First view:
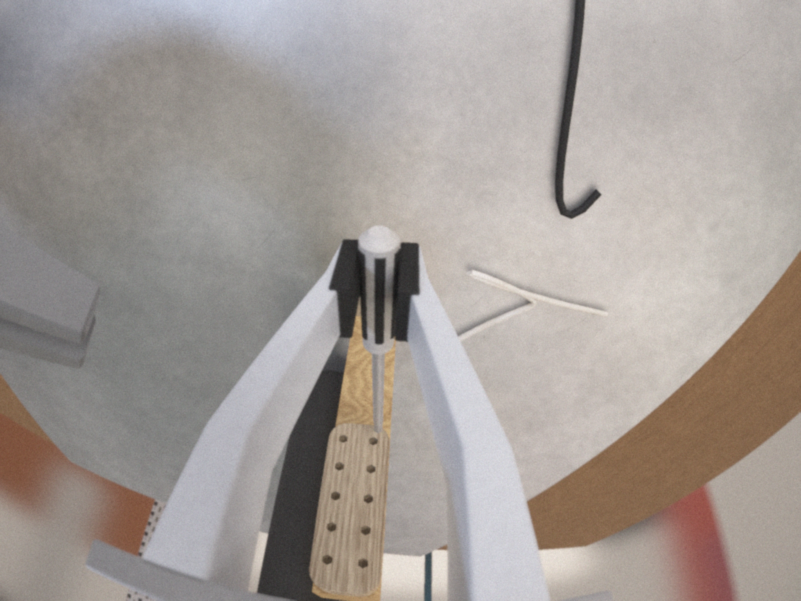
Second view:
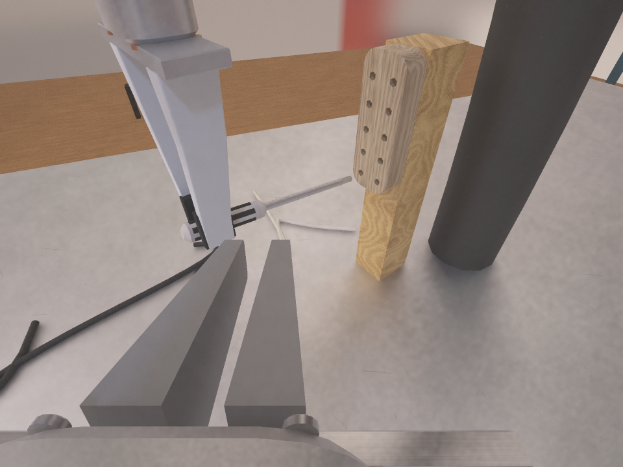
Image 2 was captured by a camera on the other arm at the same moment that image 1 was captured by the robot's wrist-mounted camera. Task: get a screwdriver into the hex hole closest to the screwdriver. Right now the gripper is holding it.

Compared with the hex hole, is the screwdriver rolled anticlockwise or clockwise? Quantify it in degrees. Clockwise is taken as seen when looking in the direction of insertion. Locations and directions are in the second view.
Unclear from this view: somewhere between 15° clockwise and 13° anticlockwise. A closer look or another angle would help.
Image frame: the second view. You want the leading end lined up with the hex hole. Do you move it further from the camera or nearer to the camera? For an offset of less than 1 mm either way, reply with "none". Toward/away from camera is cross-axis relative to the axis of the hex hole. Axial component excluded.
nearer
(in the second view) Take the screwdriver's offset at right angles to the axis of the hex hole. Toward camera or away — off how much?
4 mm away from the camera.
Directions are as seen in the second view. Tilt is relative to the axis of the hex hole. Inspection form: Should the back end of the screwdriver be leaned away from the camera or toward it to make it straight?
The back end should be leaned 4° away from the camera.
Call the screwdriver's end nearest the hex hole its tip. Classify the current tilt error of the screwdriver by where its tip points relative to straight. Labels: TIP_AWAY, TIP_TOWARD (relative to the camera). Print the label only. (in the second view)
TIP_AWAY
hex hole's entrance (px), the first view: (373, 441)
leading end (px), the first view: (378, 429)
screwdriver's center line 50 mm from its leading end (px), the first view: (378, 385)
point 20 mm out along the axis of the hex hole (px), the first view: (373, 424)
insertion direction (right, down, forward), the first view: [-0.04, 0.76, 0.65]
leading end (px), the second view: (350, 178)
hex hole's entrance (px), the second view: (360, 172)
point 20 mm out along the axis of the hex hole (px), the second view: (342, 181)
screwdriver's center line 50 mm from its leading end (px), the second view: (300, 195)
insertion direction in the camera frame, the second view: [0.79, -0.41, 0.46]
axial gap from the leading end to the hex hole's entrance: 9 mm
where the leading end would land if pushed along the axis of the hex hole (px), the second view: (358, 174)
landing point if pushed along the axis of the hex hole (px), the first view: (378, 436)
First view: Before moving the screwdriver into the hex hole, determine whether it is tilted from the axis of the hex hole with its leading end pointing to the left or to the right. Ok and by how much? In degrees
0°
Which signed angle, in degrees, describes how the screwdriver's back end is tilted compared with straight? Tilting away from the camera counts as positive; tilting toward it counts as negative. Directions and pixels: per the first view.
-6°
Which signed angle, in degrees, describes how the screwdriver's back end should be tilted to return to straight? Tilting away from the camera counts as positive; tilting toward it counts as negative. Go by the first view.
+6°
